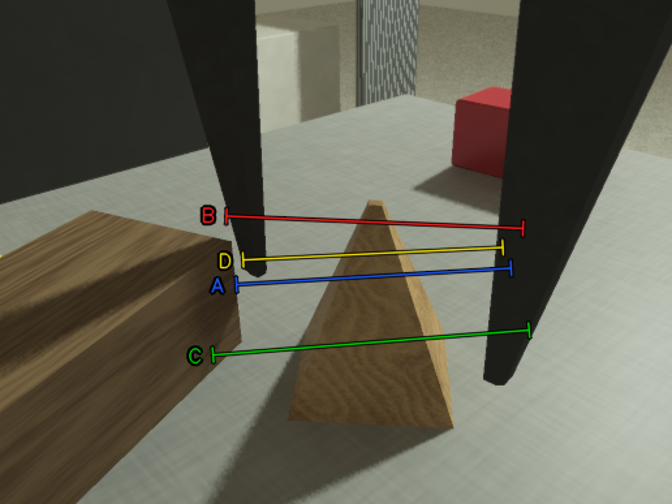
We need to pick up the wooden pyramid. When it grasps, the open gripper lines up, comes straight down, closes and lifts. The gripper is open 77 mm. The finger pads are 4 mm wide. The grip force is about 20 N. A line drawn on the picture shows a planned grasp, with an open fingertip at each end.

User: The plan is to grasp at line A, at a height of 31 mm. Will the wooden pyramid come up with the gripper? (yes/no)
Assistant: yes
